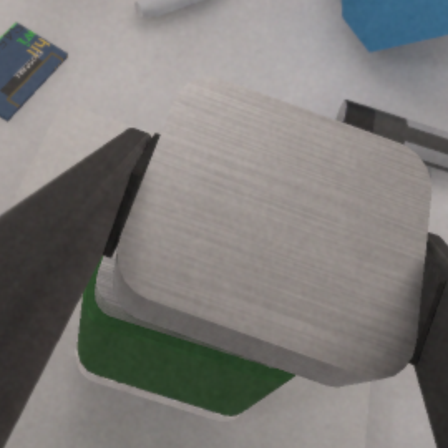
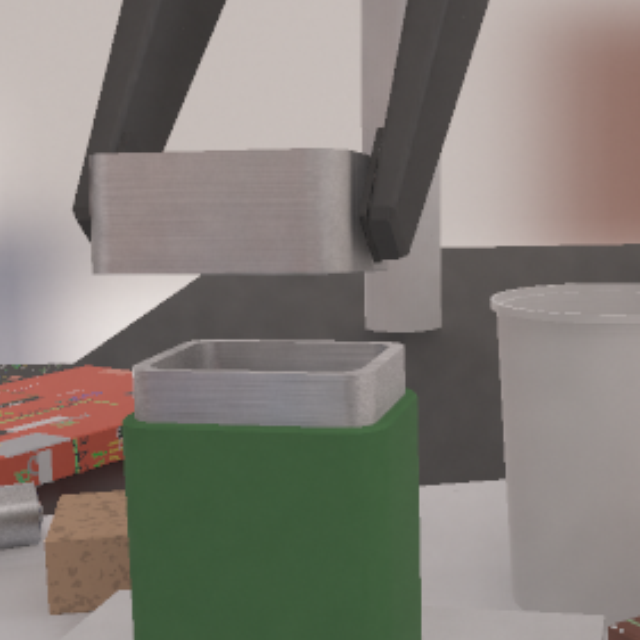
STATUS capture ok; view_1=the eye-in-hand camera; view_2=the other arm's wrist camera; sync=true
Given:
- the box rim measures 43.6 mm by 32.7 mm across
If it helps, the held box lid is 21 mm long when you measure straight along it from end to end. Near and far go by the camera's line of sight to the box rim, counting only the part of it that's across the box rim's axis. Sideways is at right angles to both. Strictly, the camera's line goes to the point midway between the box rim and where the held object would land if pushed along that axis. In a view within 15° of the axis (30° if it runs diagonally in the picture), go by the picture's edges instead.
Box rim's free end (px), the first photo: (221, 244)
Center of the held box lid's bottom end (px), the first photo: (260, 241)
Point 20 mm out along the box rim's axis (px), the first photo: (240, 208)
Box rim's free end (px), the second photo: (273, 355)
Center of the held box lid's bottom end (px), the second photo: (245, 272)
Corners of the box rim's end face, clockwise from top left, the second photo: (122, 370), (192, 338), (409, 342), (369, 375)
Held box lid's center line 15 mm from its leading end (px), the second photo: (244, 190)
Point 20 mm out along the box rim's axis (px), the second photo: (269, 245)
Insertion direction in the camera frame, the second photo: [0.02, 0.99, 0.15]
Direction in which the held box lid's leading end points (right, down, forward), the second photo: [0.01, 1.00, 0.06]
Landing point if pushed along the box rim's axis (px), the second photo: (248, 352)
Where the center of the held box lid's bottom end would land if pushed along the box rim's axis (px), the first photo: (243, 266)
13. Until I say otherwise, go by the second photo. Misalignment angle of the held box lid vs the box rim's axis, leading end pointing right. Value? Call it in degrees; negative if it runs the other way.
-1
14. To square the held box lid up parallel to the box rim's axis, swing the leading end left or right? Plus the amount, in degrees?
1° right
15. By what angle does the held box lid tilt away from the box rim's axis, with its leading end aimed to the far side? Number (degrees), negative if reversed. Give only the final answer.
-5
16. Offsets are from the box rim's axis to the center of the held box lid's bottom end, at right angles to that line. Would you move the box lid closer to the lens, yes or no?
Yes
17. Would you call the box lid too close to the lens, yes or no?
No
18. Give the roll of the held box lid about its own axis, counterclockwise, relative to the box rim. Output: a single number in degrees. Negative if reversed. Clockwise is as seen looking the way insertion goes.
-2
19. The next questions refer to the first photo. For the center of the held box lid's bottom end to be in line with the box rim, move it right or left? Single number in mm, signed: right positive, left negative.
-6.1
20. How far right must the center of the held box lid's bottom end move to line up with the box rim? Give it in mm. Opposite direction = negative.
-6.1
